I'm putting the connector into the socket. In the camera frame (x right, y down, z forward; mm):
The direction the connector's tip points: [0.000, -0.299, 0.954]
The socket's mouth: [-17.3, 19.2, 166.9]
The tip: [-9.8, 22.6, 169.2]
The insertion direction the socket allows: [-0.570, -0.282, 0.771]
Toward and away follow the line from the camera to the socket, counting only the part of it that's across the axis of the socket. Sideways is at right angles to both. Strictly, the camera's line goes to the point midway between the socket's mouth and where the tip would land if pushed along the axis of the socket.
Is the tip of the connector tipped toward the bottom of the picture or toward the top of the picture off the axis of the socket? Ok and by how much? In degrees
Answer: 22° up
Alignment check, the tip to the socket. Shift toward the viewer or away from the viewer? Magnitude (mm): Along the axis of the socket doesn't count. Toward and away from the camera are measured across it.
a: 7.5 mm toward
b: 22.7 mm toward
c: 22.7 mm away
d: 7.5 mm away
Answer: a
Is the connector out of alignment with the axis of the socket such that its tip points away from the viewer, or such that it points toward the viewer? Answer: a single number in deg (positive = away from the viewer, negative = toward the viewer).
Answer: +28
